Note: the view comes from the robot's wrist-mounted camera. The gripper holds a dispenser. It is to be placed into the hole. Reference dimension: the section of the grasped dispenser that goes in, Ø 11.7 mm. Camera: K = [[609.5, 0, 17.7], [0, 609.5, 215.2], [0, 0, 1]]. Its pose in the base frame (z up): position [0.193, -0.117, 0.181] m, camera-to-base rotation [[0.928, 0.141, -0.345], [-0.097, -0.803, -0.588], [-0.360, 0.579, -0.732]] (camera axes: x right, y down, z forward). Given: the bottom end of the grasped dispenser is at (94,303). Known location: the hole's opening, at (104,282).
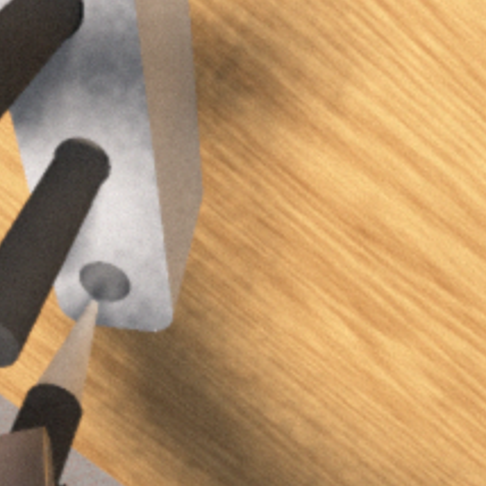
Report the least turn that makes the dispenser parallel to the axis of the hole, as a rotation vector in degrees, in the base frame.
[0, 0, 0]
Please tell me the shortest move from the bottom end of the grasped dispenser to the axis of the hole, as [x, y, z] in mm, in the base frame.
[0.1, -1.4, 0.0]
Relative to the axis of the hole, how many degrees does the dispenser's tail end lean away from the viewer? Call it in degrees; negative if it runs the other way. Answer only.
0
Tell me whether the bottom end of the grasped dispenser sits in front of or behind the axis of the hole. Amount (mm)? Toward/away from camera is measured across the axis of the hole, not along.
in front, 1 mm
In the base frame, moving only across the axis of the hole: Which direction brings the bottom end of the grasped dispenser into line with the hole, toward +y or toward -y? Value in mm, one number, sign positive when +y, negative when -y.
-1
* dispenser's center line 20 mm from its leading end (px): (71,360)
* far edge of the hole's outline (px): (97,298)
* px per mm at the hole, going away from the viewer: 2.6
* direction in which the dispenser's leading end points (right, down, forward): [0.36, -0.58, 0.73]
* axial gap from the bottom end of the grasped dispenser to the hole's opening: 10 mm
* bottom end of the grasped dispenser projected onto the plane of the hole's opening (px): (104,278)
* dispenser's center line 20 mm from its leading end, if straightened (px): (71,360)
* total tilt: 0°
